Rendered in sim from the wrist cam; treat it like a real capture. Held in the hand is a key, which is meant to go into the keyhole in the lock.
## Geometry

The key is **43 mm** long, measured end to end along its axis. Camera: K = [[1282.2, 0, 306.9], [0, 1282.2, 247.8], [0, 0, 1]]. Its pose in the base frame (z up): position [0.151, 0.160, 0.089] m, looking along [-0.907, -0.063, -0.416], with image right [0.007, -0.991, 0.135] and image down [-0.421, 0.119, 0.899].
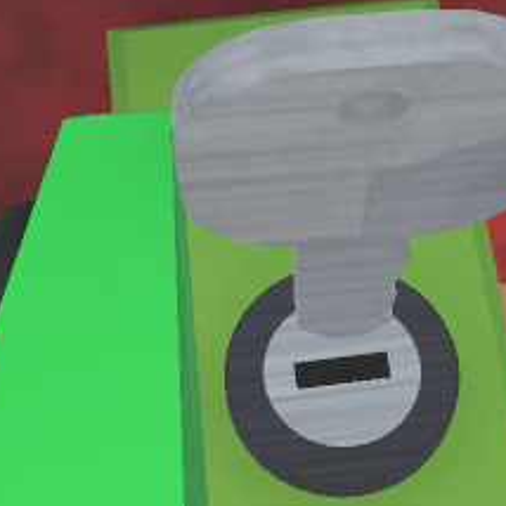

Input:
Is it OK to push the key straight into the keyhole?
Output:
No. Twist the key 2° counterclockwise, as seen from its tail end. Then push it straight in.
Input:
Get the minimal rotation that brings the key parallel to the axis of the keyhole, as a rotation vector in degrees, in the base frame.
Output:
[0, 1, 0]
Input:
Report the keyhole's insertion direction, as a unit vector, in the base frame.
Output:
[-1.00, 0.00, 0.00]
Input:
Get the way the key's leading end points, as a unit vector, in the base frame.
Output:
[-1.00, 0.00, -0.02]
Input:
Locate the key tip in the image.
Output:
(346, 324)
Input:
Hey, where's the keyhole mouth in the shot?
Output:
(342, 370)
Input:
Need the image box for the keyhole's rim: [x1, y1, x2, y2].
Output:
[293, 351, 391, 389]
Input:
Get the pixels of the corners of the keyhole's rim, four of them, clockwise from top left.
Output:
(293, 363), (386, 351), (391, 377), (297, 389)
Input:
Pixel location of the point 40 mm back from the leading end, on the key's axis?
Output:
(370, 68)
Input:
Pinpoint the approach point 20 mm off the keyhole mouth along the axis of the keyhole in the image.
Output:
(350, 283)
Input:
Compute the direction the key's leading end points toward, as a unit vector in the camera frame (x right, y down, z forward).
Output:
[-0.01, 0.40, 0.92]
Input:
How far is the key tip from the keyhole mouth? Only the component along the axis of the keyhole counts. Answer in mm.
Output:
11.2 mm
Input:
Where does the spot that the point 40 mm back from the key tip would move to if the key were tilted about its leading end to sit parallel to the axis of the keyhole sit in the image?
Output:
(371, 55)
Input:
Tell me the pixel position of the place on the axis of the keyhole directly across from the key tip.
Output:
(346, 325)
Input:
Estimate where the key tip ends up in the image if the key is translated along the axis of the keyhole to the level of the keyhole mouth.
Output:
(341, 369)
